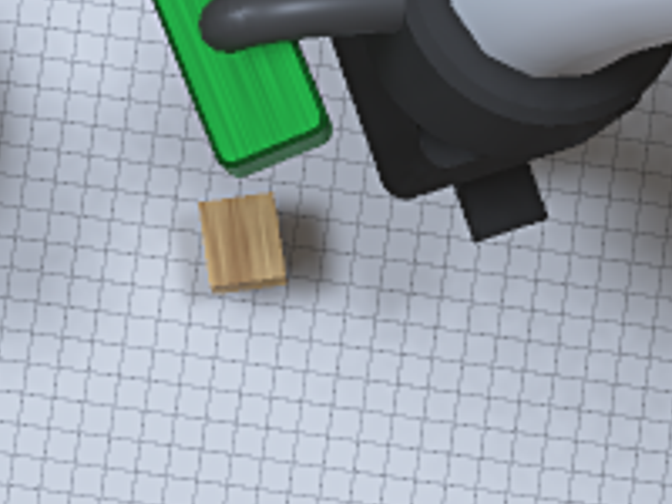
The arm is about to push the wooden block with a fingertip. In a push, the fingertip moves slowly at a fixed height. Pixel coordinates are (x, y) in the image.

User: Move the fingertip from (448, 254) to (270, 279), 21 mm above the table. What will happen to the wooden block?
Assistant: It slides, and turns clockwise by about 25° (seen from above).
